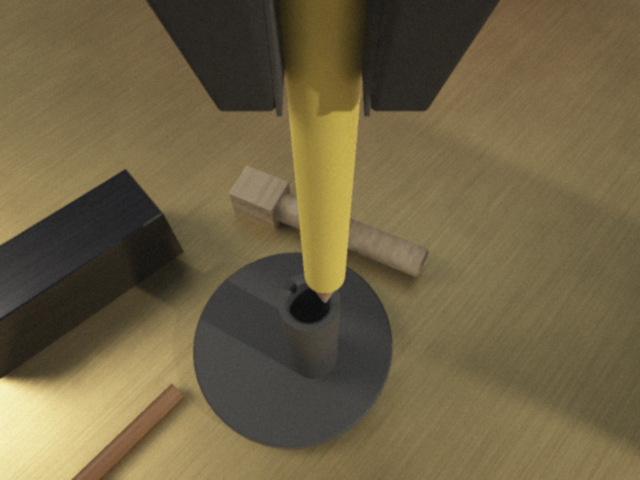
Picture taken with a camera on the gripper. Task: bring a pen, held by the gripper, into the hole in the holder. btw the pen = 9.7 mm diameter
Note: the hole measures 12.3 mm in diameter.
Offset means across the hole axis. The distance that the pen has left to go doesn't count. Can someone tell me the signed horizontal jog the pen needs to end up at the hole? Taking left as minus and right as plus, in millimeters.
-4.4 mm
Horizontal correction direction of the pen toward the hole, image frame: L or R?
L
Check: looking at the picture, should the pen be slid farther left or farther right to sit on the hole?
Farther left
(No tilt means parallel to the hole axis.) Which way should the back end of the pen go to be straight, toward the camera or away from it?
Away from the camera, by 2°.
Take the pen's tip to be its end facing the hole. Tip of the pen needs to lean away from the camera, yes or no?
No
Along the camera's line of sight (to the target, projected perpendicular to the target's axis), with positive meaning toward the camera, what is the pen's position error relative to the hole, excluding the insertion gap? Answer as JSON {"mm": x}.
{"mm": 0.8}
